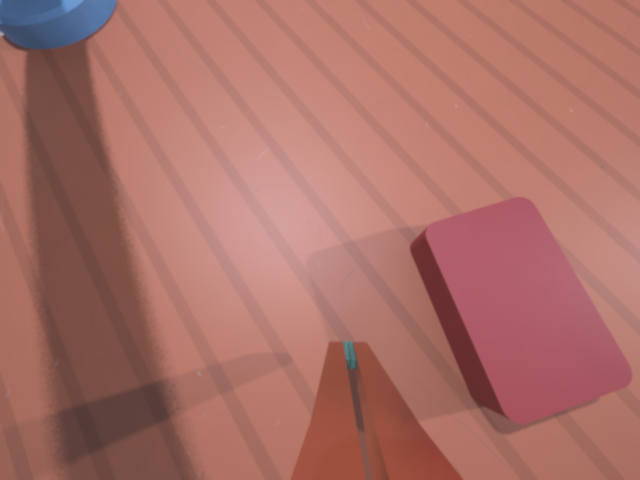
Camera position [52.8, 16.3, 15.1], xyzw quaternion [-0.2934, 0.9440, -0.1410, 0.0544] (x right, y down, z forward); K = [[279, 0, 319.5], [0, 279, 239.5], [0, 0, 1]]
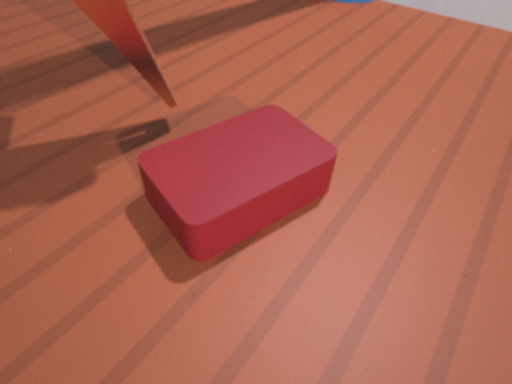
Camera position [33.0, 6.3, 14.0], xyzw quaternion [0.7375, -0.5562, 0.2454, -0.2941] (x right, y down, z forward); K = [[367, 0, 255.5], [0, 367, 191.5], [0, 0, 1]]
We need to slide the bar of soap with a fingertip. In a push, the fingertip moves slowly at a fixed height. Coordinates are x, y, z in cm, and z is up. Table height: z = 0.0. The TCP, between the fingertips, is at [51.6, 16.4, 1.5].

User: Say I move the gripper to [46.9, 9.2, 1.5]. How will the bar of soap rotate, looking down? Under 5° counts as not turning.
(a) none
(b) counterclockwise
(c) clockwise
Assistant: c

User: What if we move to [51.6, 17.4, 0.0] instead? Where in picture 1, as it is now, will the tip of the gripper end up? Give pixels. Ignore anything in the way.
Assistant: [333, 362]

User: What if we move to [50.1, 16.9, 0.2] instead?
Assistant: [365, 370]

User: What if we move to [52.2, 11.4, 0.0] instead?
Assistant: [384, 257]

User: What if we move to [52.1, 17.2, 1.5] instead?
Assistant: [327, 355]
